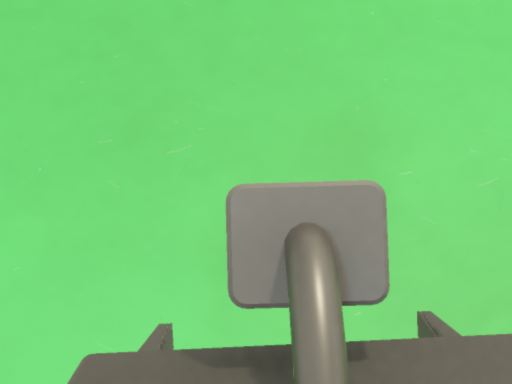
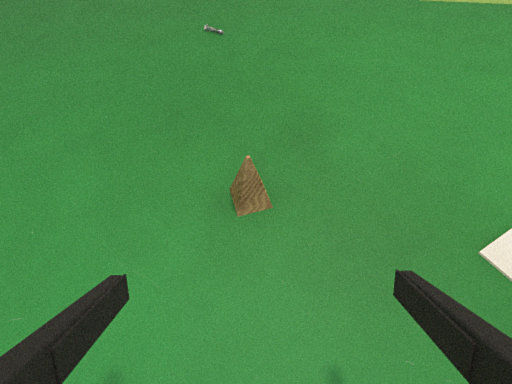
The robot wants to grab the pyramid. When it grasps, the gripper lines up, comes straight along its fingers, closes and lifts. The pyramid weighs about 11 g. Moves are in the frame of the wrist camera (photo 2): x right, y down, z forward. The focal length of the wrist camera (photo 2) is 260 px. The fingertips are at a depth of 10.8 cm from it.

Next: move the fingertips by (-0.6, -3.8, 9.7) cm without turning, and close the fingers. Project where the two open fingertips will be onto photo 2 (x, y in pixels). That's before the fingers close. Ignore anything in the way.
(180, 193) and (320, 191)

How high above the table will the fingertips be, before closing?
2.4 cm

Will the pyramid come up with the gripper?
No.

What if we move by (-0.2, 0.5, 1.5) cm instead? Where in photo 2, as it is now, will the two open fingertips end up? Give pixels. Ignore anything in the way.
(139, 285) and (372, 281)

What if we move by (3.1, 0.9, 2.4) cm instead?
(212, 287) and (430, 283)

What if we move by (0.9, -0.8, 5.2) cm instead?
(184, 242) and (363, 239)
